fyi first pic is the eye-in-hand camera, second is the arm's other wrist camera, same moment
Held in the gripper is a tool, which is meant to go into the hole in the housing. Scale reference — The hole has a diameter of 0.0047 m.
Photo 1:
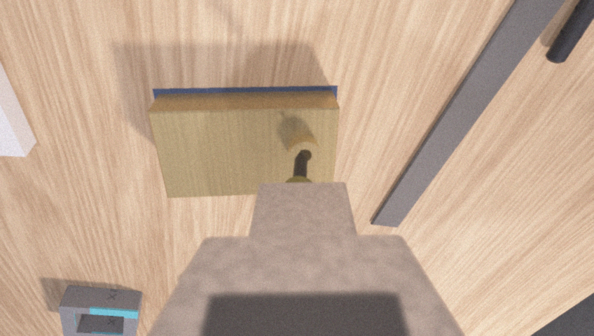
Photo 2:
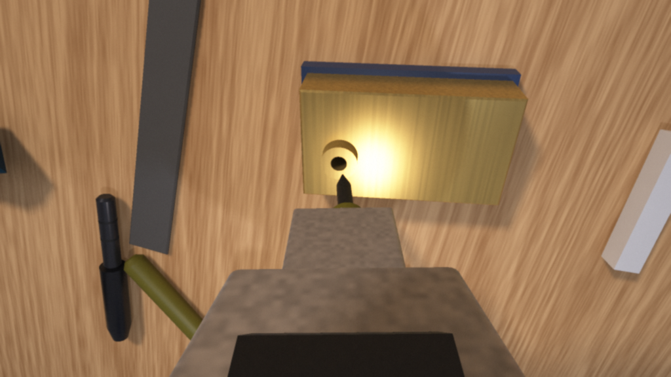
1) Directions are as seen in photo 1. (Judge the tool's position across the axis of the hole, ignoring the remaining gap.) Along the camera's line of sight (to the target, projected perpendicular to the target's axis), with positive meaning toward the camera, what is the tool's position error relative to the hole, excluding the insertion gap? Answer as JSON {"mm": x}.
{"mm": 3.0}
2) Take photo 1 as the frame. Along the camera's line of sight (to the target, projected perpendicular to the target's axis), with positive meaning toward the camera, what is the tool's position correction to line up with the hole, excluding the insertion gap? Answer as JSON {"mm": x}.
{"mm": -3.0}
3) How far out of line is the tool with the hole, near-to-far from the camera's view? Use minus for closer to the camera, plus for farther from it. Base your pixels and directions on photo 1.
-3.0 mm
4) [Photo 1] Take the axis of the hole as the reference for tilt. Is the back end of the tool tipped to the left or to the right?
left
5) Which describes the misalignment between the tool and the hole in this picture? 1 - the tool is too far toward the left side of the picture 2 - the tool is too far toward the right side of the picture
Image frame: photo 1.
1
